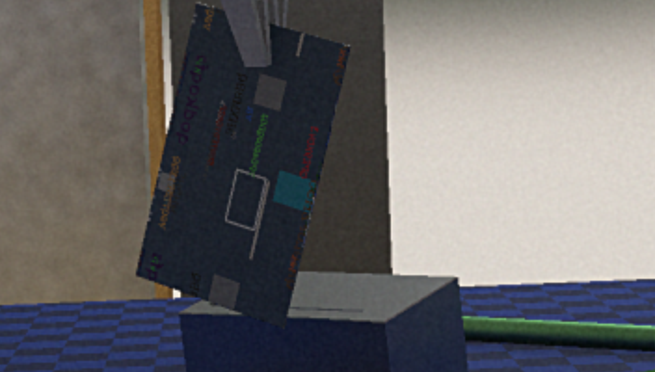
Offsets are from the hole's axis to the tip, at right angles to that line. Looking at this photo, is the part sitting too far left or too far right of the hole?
It's sitting too far left.

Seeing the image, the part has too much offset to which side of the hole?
The left

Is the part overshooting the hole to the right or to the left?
left

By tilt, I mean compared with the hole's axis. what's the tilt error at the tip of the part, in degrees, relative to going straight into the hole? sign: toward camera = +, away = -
+2.0°

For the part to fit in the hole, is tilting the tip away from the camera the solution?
Yes

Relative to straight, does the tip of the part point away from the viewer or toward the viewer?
toward

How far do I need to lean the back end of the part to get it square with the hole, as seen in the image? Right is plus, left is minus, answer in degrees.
-19.8°

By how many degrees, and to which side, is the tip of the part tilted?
19.8° to the left

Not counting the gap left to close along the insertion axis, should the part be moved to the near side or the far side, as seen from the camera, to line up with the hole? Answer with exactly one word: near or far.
far

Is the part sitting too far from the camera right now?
No
